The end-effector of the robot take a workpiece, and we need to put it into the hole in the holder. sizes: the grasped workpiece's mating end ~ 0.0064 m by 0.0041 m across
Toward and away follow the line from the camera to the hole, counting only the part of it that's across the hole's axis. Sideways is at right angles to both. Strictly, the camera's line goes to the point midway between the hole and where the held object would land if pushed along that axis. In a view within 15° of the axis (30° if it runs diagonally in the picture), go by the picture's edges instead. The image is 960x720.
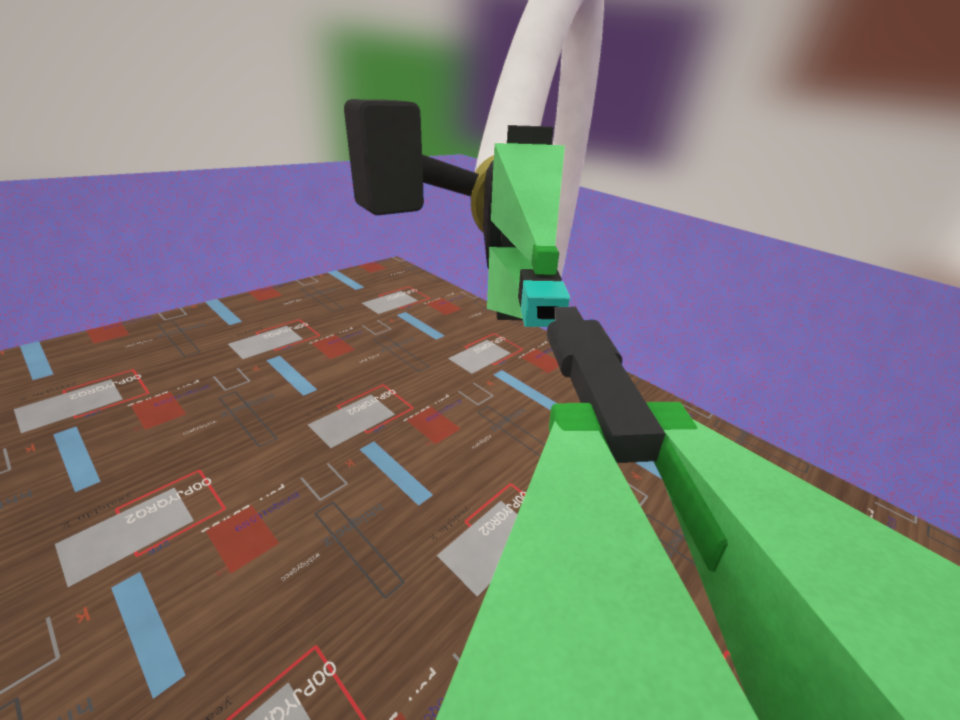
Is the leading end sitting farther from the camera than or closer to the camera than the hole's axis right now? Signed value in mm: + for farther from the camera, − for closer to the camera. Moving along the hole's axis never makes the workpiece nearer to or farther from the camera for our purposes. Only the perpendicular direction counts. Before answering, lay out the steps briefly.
Leading end at (564, 313), hole at (547, 312)
Gap along the axis ≈ 4.2 mm
Pushed straight in, it lands at (561, 306)
Its miss has a component of 0.7 px closer to the camera
Scale that way ≈ 2.92 px/mm
Offset = 0.7 / 2.92 = 0.2 mm
So: -0.2

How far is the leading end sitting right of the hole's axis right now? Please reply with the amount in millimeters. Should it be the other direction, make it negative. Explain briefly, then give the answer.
Leading end at (564, 313), hole at (547, 312)
Gap along the axis ≈ 4.2 mm
Pushed straight in, it lands at (561, 306)
Its miss has a component of 15.7 px right
Scale that way ≈ 3.39 px/mm
Offset = 15.7 / 3.39 = 4.6 mm
So: +4.6

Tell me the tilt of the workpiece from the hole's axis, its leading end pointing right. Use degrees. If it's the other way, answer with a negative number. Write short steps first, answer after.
Leading end at (564, 313)
50 mm back along its center line: (623, 425)
If it were straight, that would be at (611, 430)
The difference has a component of 13.1 px right
At about 5.29 px/mm, that's 13.1 / 5.29 = 2.5 mm
Its tail end leans asin(2.5 / 50) = 3° that way, so its leading end points left
So: -3

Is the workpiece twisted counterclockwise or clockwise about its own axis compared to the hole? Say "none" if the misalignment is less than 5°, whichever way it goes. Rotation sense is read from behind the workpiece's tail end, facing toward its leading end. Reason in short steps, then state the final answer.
Across its leading end, its midline runs from (553, 313) to (574, 312)
Matched to the hole, that would run from (553, 313) to (574, 313)
So it's rolled about 2° counterclockwise
So: none
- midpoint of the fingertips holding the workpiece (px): (613, 415)
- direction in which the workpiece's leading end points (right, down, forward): [-0.06, -0.53, 0.85]
